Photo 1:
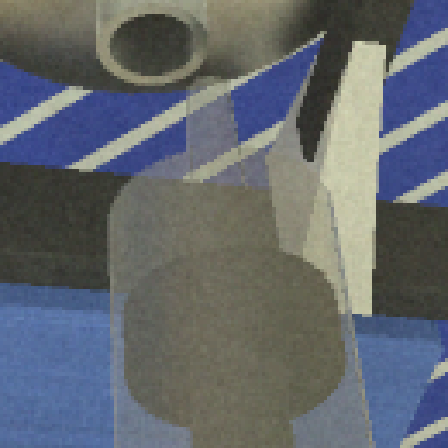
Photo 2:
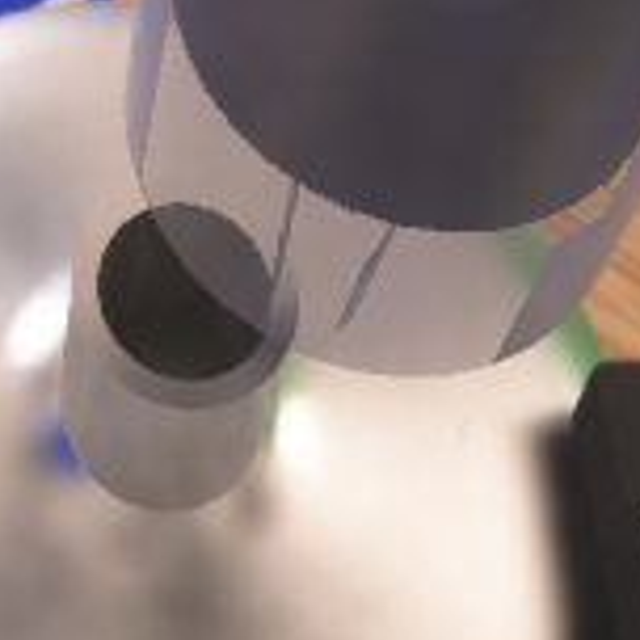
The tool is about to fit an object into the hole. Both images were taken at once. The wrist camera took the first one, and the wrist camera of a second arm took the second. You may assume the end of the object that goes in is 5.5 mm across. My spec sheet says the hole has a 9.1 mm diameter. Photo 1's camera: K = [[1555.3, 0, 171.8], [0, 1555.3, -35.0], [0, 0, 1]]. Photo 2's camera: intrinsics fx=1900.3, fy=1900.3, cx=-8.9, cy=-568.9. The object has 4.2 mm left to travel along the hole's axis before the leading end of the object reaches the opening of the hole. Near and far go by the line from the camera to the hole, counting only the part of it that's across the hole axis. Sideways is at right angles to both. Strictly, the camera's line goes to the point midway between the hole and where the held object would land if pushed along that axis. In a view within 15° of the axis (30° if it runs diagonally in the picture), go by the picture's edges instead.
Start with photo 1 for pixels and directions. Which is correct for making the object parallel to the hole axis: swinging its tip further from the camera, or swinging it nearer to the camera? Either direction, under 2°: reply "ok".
ok

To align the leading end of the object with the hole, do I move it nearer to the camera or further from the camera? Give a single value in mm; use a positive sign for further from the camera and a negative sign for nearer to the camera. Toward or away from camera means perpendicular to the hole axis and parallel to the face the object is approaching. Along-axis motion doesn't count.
-3.1

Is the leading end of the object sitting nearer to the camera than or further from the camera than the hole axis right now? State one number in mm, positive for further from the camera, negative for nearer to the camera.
3.1

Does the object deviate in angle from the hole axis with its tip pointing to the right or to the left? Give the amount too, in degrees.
Left, 1°

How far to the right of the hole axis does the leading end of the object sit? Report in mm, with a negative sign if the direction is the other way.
5.4
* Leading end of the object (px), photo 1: [208, 91]
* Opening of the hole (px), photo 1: [152, 45]
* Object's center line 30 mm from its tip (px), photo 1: [231, 333]
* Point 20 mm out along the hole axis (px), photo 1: [160, 193]
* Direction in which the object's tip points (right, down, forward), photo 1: [-0.05, -0.66, 0.75]
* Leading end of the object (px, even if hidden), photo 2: [315, 286]
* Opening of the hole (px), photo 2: [184, 288]
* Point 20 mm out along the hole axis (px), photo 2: [223, 103]
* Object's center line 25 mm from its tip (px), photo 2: [402, 27]
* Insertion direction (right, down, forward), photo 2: [-0.02, 0.72, 0.69]
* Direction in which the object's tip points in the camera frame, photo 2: [-0.02, 0.73, 0.68]
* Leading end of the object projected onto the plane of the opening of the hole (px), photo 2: [305, 319]
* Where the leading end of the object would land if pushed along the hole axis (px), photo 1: [205, 63]
